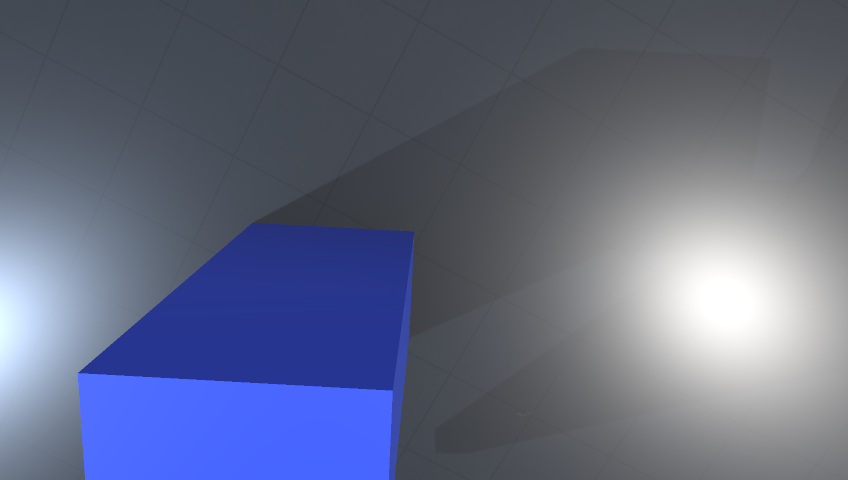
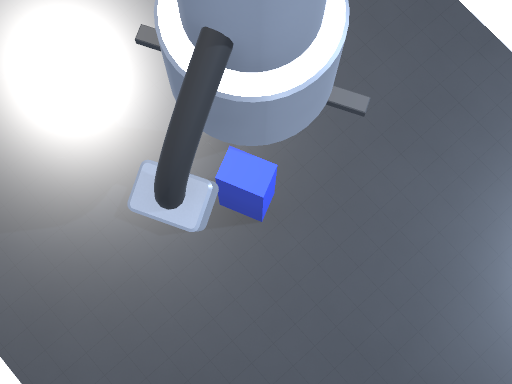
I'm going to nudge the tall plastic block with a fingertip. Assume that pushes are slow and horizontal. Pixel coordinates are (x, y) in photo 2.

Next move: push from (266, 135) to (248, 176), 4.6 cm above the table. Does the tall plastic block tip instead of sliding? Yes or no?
Yes
